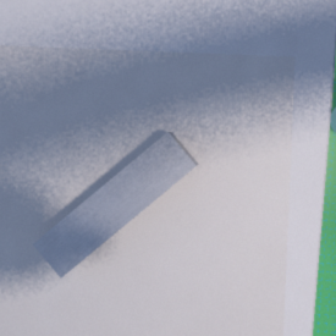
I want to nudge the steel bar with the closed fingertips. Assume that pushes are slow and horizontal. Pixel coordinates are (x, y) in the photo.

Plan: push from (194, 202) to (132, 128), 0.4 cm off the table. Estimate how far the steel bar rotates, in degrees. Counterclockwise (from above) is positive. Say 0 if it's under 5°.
48
